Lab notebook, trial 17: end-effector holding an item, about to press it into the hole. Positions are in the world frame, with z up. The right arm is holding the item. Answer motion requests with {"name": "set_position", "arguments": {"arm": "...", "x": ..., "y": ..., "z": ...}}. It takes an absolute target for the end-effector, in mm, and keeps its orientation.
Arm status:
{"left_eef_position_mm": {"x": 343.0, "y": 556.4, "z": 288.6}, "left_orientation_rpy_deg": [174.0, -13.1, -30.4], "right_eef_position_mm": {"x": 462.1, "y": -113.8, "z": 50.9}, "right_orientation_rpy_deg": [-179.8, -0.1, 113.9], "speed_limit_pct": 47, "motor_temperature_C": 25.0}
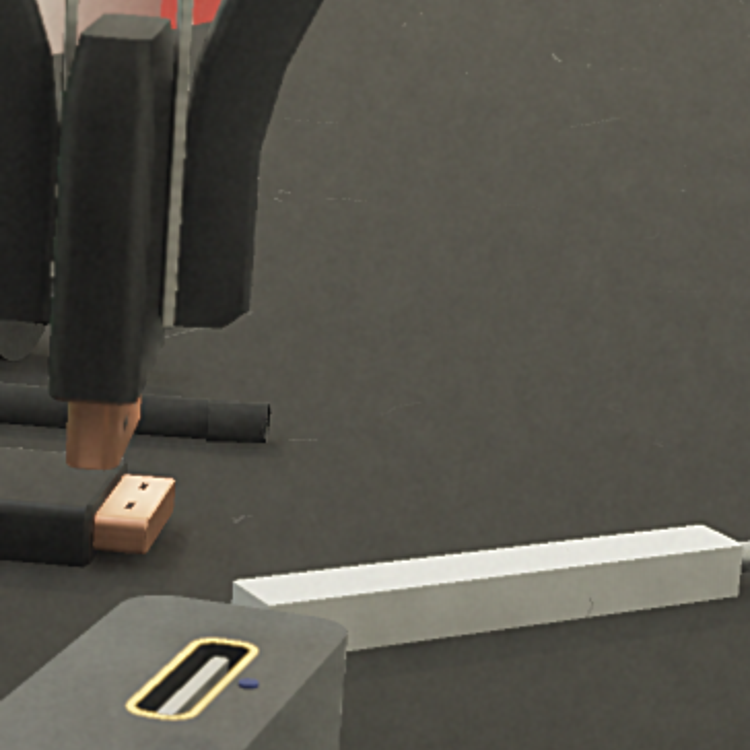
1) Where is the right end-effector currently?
{"x": 462.1, "y": -113.8, "z": 50.9}

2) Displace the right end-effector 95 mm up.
{"name": "set_position", "arguments": {"arm": "right", "x": 462.1, "y": -113.8, "z": 145.9}}
